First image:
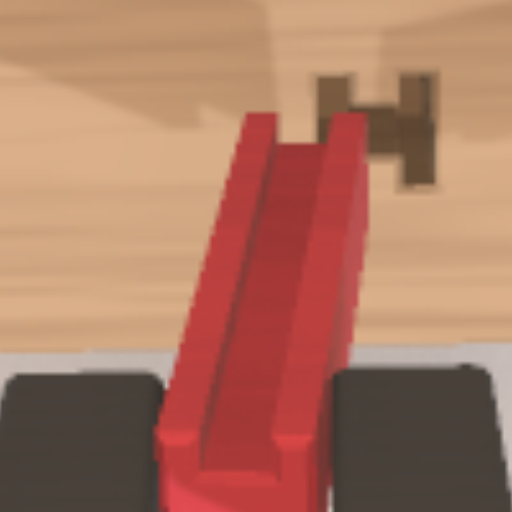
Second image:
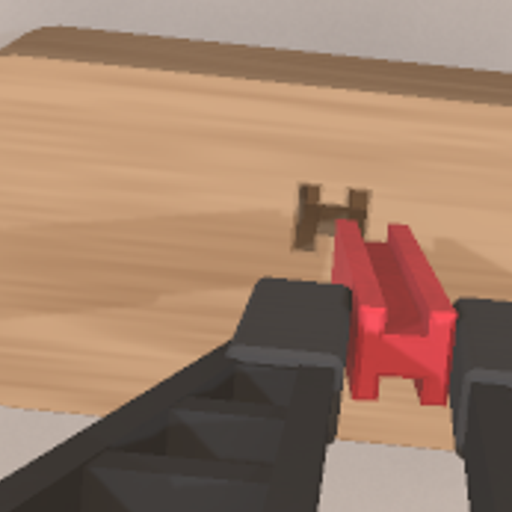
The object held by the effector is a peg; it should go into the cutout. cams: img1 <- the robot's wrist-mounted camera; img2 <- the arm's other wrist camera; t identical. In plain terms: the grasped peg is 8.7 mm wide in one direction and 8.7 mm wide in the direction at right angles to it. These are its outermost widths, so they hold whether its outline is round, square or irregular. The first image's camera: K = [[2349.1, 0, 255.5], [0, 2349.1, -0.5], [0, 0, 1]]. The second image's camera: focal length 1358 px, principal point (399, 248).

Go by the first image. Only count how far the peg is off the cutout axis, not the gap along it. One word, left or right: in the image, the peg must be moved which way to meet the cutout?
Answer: right
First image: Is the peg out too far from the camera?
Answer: No
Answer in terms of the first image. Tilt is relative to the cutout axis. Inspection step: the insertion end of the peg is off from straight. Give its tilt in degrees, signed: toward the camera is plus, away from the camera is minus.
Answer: 8°
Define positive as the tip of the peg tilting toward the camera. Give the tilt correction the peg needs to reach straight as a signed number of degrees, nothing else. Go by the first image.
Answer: -8
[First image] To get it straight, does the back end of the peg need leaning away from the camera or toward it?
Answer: Toward the camera
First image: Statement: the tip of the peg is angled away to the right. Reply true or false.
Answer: true
